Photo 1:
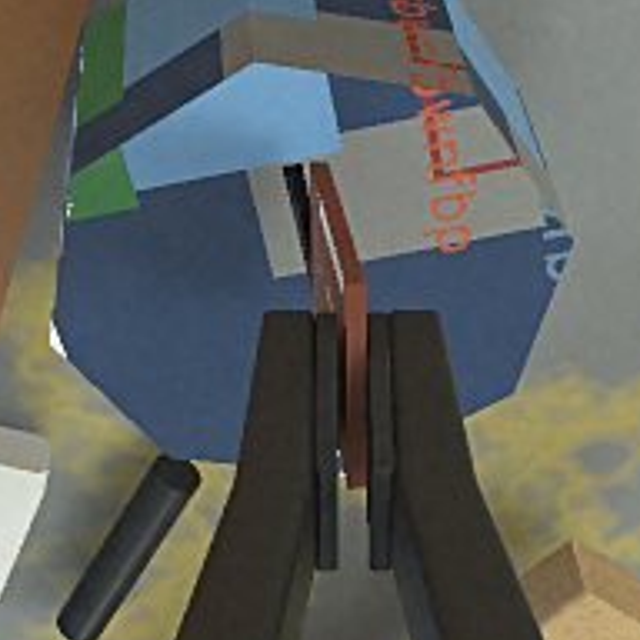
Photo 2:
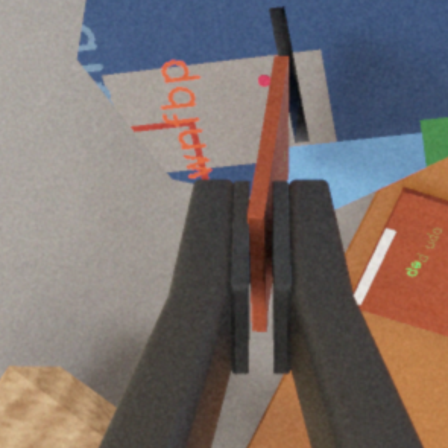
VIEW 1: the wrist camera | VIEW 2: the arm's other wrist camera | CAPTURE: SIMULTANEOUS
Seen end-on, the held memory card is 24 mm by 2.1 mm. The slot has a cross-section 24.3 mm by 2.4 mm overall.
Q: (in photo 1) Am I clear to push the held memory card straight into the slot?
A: Not yet. Swing the held memory card's rear end 3° to the left and 11° further from the camera, pivoting on its leading end. Turn it 10° anticlockwise, as seen from its rear end. Shift the held memory card 1.1 mm to the left and 3.1 mm further from the camera. Then guide it straight in.
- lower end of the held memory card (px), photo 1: (320, 253)
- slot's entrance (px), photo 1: (310, 244)
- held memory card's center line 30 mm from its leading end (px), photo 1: (354, 381)
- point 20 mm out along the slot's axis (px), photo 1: (323, 348)
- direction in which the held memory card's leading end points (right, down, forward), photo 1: [-0.12, -0.47, 0.88]
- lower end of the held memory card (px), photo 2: (282, 115)
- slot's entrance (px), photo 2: (289, 77)
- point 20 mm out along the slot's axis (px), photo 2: (281, 148)
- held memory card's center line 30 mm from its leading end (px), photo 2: (259, 266)
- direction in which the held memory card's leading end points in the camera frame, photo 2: [0.12, -0.69, 0.71]
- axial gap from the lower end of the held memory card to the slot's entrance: 6.3 mm
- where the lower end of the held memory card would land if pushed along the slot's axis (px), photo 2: (284, 94)
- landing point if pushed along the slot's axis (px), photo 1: (316, 223)
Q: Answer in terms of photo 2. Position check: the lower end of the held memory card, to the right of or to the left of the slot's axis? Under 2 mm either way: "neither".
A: neither
